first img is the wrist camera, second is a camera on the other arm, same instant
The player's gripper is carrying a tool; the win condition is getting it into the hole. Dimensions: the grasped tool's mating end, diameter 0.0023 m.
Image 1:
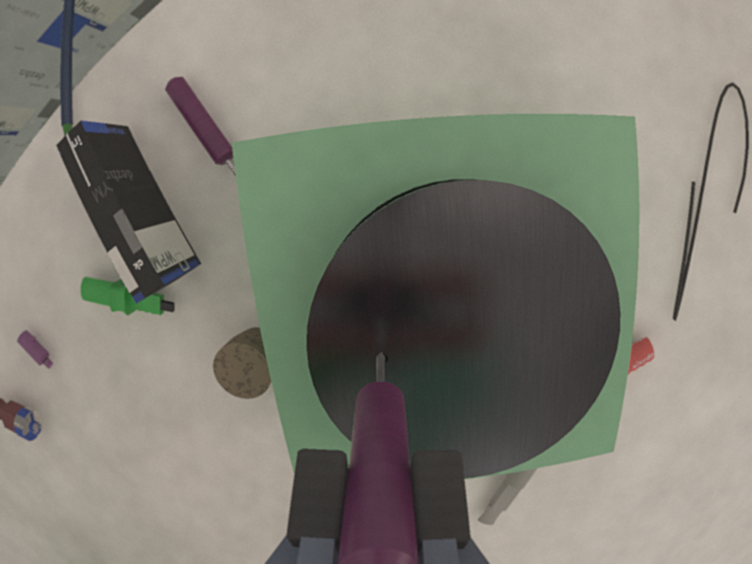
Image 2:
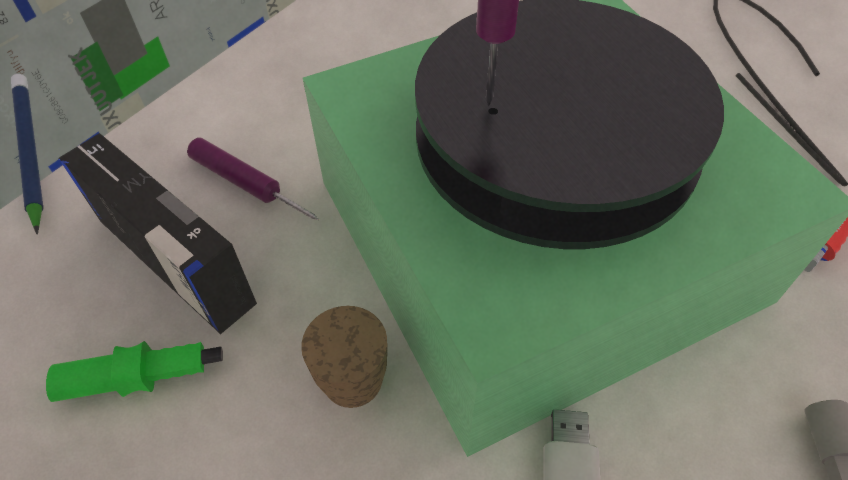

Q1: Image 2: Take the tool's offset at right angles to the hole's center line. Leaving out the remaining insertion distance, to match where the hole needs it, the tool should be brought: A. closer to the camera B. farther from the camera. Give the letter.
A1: A

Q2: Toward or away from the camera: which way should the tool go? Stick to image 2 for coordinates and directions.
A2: Toward the camera

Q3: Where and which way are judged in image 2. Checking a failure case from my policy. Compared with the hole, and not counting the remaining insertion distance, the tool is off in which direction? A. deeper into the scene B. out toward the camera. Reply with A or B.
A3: A

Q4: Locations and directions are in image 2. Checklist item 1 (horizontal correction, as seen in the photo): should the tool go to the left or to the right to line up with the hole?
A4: Right

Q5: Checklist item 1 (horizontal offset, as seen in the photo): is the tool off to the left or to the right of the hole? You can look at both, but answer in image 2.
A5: Left

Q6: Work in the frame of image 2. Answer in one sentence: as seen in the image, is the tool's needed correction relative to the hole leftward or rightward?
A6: Its needed correction is rightward.
